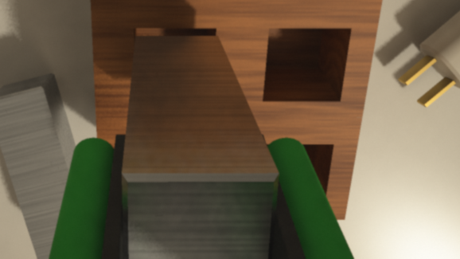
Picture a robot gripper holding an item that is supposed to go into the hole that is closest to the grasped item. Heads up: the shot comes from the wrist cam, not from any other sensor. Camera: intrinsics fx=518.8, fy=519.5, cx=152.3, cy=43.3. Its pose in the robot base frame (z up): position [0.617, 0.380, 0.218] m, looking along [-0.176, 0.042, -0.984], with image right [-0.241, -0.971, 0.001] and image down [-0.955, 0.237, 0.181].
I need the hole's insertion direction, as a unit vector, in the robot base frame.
[0.19, -0.05, -0.98]
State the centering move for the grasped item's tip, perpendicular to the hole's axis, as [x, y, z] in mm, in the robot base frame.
[-1.5, 0.4, -0.3]
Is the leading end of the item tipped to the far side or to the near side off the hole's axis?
far side
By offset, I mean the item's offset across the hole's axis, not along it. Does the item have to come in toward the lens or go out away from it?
out
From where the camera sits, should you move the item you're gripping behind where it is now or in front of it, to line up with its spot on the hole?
Behind
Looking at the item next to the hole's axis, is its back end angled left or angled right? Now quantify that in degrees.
right, 0.7°
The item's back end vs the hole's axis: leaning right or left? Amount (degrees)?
right, 0.7°
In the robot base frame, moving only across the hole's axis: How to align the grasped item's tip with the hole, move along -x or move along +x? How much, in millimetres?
-x, 1 mm
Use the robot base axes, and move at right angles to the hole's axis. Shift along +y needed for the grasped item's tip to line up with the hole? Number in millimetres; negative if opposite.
0
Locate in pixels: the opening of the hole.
(174, 66)
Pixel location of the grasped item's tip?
(176, 73)
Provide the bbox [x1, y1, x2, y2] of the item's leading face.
[138, 37, 214, 107]
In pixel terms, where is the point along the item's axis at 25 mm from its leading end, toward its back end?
(180, 109)
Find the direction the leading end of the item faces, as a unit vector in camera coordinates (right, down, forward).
[0.00, -0.30, 0.96]
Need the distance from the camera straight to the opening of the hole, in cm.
15.9 cm
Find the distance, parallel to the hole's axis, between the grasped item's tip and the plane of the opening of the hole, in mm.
9 mm
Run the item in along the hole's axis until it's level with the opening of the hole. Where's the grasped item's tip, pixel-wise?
(174, 61)
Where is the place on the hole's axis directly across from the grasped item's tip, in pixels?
(175, 78)
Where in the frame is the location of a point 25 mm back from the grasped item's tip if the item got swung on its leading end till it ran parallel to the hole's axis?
(180, 117)
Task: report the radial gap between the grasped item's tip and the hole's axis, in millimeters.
2 mm
